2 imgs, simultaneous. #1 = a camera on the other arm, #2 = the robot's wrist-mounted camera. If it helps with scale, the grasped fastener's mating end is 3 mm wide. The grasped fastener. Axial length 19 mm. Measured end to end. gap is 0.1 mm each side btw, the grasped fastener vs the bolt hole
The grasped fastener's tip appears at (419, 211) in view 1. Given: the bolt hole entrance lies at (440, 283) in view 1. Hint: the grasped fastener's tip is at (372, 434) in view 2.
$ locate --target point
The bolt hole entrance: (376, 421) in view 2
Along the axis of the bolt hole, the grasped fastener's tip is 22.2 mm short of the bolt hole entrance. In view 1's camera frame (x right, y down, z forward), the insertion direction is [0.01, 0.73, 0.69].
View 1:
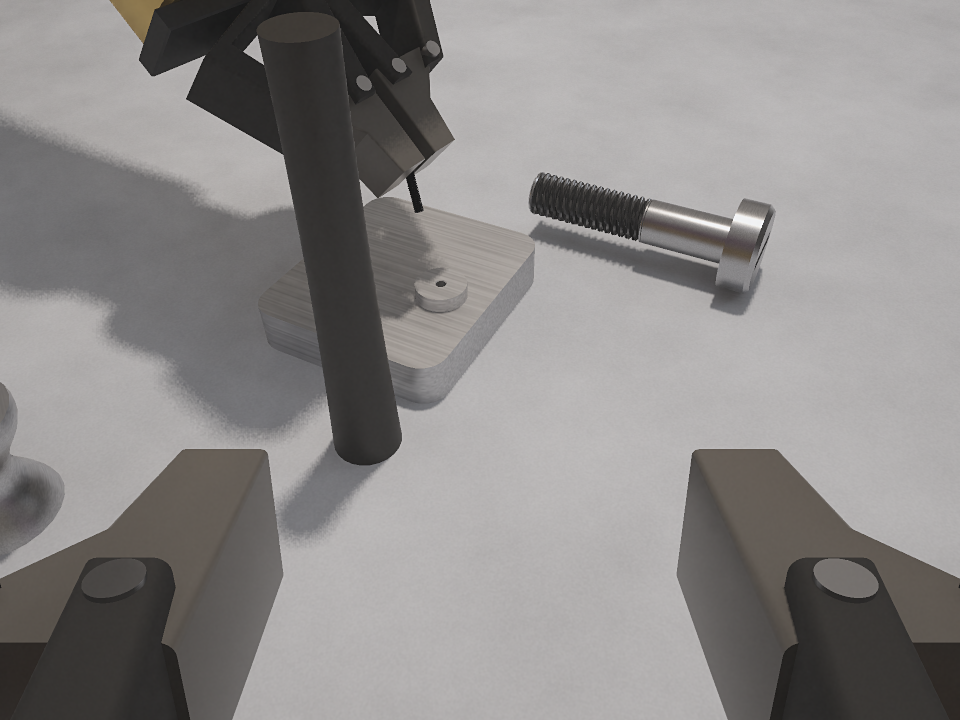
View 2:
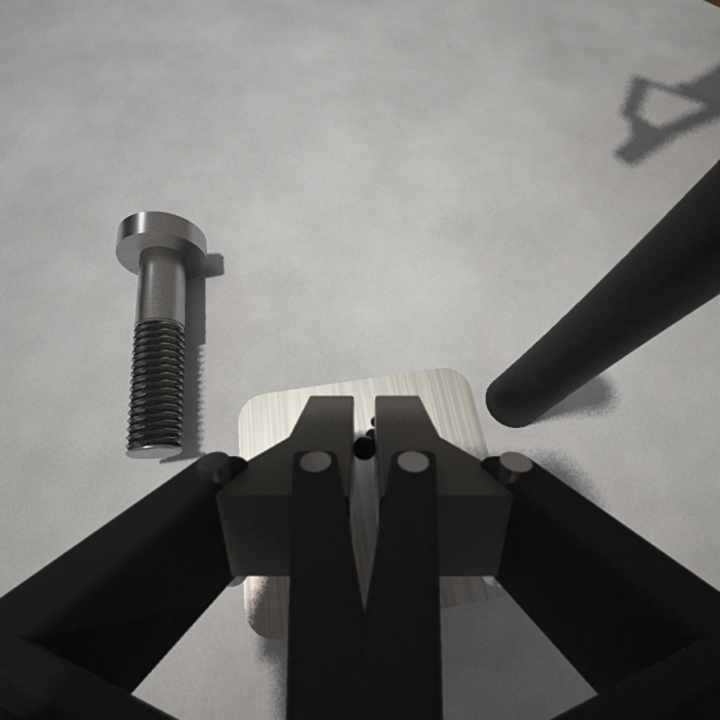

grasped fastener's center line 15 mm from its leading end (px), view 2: (366, 445)
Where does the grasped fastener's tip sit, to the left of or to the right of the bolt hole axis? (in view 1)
left
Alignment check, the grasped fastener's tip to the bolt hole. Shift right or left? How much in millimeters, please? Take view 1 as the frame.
right, 5.0 mm
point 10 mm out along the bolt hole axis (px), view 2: (377, 413)
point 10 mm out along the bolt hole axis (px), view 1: (439, 257)
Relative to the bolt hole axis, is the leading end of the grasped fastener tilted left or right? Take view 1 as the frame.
right
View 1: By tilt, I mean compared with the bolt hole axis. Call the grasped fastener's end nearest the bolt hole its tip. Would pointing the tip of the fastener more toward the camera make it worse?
Yes
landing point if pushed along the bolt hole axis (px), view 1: (423, 271)
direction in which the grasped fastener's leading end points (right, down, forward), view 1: [0.22, 0.88, 0.43]
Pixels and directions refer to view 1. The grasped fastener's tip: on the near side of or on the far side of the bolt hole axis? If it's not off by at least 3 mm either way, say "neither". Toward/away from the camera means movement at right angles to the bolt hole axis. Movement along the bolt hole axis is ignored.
far side
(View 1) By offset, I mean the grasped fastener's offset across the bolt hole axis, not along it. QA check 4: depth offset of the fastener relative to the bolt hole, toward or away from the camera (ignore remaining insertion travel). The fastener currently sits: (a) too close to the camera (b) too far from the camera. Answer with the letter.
b
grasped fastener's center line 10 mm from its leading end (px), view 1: (410, 178)
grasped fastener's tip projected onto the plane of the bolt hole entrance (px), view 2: (371, 449)
